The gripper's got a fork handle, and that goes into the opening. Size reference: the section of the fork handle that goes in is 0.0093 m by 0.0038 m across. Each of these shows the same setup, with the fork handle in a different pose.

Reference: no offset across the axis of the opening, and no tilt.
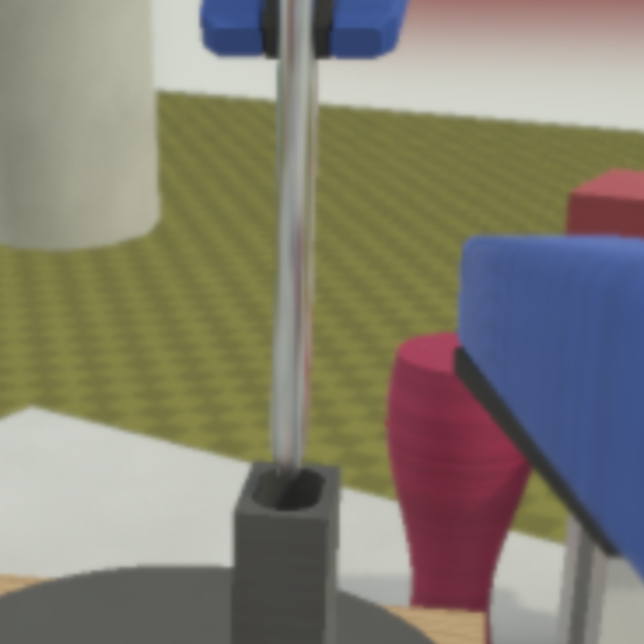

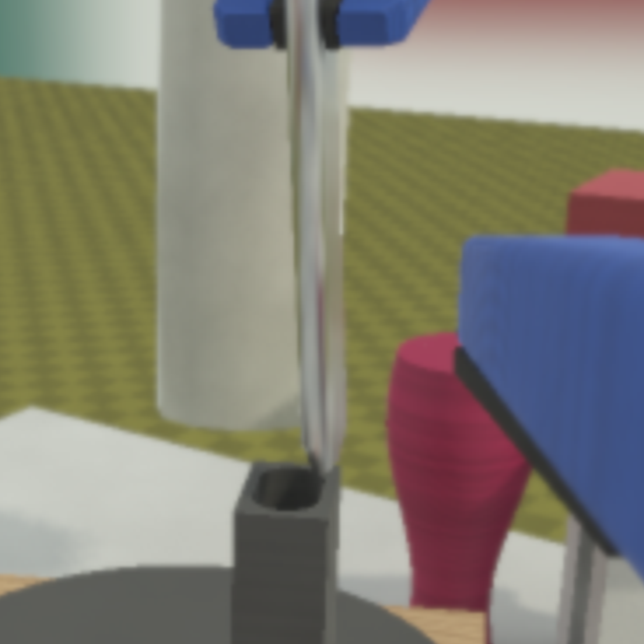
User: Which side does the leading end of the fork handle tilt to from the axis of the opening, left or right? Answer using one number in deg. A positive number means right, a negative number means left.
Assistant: +3

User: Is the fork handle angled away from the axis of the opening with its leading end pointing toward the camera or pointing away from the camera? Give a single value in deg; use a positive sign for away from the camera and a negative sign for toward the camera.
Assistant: -1

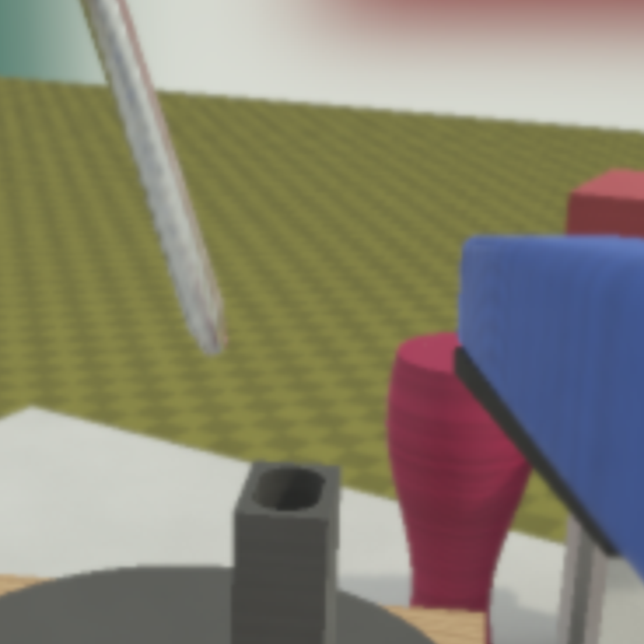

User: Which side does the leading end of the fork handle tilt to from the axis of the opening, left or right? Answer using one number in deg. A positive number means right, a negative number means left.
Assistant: +18

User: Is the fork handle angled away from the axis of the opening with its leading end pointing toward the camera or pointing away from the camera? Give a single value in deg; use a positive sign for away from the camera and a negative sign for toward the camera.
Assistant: -3
